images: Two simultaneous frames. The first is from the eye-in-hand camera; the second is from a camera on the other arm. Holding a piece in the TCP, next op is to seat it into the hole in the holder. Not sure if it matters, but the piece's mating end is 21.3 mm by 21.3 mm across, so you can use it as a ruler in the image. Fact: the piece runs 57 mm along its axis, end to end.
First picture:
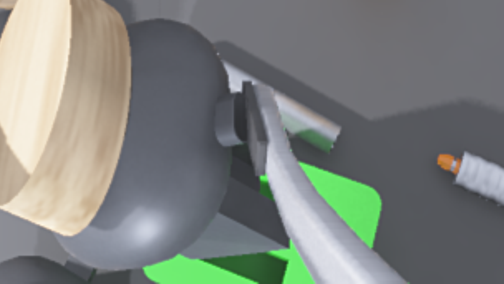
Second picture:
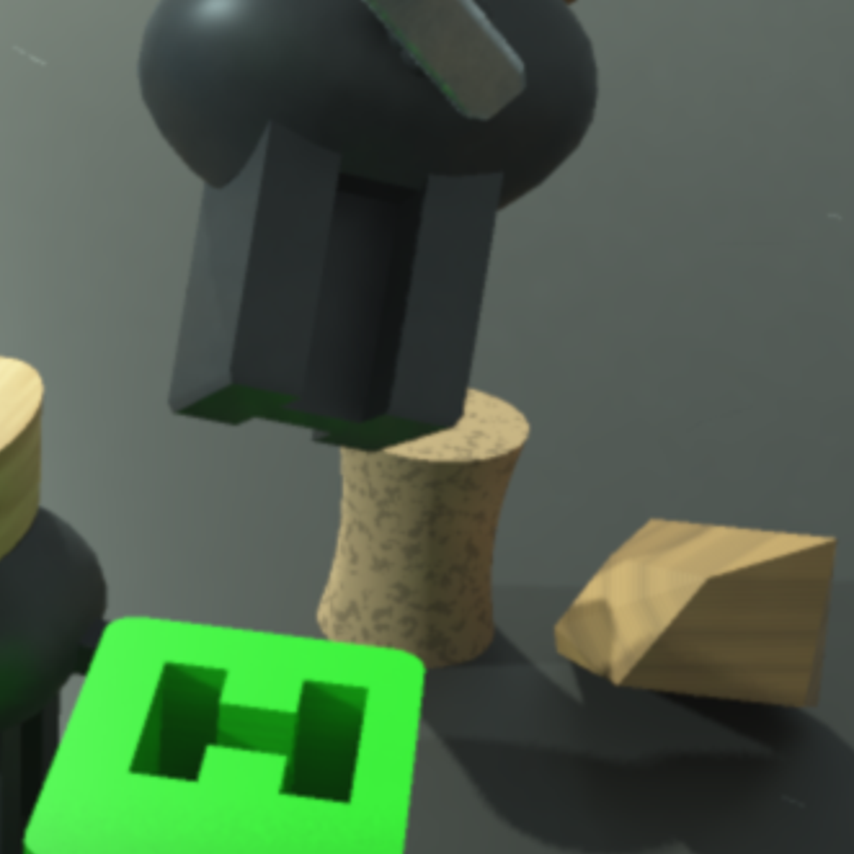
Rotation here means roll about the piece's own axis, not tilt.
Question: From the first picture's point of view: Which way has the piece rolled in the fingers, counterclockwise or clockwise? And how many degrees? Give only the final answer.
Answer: clockwise, 8°
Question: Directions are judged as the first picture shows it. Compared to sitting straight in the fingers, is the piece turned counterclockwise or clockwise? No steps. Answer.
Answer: clockwise
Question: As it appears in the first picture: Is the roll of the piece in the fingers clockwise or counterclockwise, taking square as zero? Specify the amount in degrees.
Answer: clockwise, 8°
